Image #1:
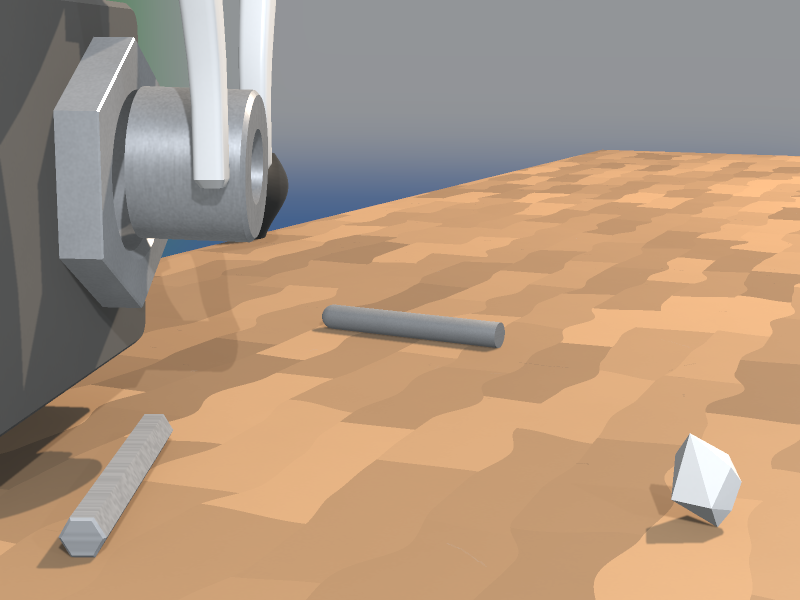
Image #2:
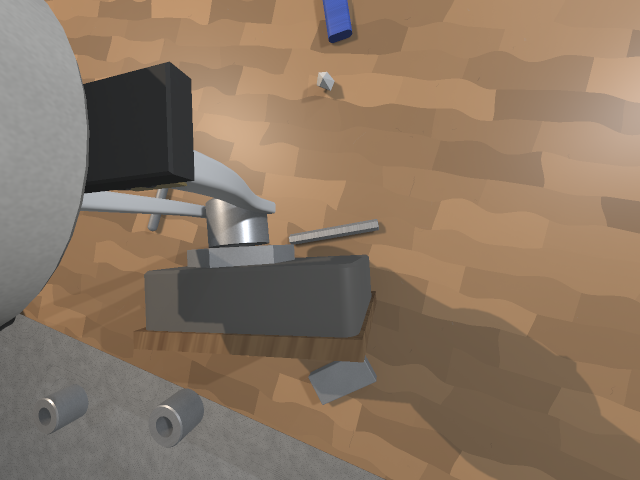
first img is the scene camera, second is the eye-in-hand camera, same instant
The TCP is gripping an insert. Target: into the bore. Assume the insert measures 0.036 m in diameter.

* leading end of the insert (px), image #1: x=143, y=162
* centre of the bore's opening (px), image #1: x=139, y=175
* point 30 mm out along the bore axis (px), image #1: x=262, y=177
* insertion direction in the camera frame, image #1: [-0.99, -0.03, 0.10]
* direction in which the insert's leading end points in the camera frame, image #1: [-1.00, -0.04, 0.05]
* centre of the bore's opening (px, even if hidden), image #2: x=243, y=247
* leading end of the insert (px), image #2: x=240, y=245
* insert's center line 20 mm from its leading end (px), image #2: x=237, y=213
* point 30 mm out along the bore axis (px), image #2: x=240, y=199
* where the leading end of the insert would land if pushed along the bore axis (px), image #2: x=240, y=247
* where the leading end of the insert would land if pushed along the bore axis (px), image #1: x=139, y=162

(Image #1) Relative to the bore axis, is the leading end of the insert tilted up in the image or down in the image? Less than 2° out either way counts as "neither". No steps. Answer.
neither

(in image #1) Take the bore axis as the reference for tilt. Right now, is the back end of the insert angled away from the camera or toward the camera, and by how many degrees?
Away from the camera, 3 degrees

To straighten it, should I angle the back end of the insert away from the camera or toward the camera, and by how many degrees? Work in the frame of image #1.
Toward the camera, 3 degrees
